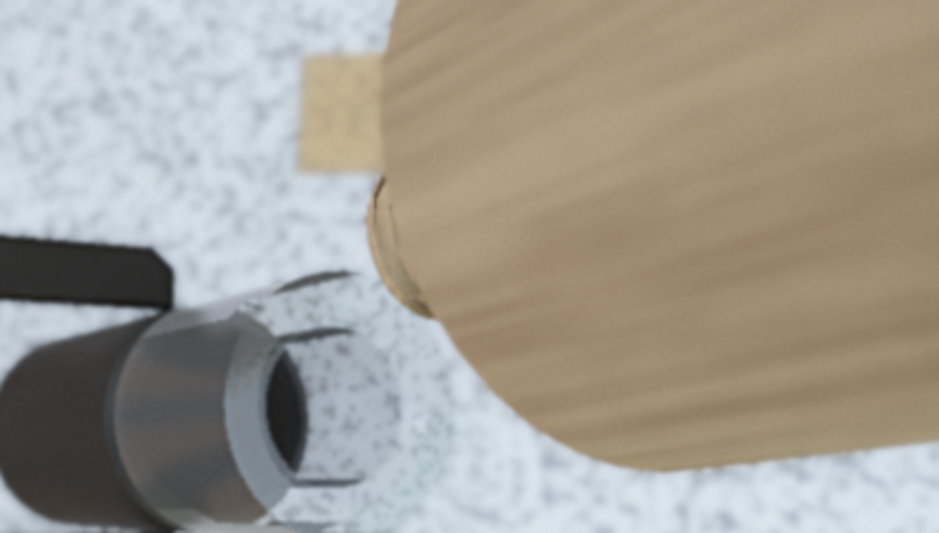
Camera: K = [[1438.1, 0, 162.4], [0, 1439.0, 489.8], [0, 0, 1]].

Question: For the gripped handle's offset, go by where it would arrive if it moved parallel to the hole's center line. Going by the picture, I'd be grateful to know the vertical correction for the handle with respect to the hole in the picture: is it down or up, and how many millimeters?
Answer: Down, 8.9 mm

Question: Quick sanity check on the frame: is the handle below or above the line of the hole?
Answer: Above

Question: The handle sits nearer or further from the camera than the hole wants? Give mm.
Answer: Nearer, 2.3 mm.

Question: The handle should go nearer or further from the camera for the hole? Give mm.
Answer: Further, 2.3 mm.

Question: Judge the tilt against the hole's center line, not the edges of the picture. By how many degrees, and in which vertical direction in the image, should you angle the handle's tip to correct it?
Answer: 3.6° up

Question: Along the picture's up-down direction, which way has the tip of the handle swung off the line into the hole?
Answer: Downward

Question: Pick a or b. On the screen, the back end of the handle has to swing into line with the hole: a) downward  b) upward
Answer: a
